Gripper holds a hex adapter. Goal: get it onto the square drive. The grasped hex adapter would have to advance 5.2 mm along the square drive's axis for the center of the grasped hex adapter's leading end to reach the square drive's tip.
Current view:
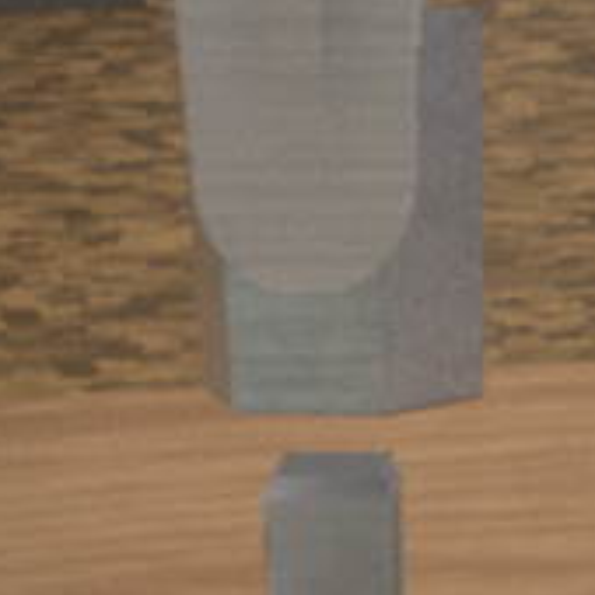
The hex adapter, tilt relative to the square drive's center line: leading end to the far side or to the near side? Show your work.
If it were straight, the hex adapter would be seen about 78° from end-on
It's seen about 81° from end-on
Its tail end leans 81 - 78 = 3° to the far side, so its leading end points to the near side
Final answer: Near side

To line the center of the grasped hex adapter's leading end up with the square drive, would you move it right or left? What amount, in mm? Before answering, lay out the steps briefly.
Leading end at (341, 395), square drive at (333, 463)
Gap along the axis ≈ 5.2 mm
Pushed straight on, it lands at (344, 467)
Its miss has a component of 10.2 px right
Scale that way ≈ 13.94 px/mm
Offset = 10.2 / 13.94 = 0.7 mm
Final answer: 0.7 mm left

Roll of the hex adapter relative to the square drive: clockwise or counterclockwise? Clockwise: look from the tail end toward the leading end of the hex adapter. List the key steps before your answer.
Across its leading end, its midline runs from (211, 392) to (475, 397)
Matched to the square drive, that would run from (206, 396) to (478, 393)
So it's rolled about 10° clockwise
Final answer: Clockwise

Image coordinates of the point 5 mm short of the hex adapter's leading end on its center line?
(339, 322)

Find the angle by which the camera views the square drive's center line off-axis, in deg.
76

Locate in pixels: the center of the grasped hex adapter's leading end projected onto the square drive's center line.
(331, 391)

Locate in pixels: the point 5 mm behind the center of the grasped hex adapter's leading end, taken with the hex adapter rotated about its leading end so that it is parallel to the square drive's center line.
(339, 323)
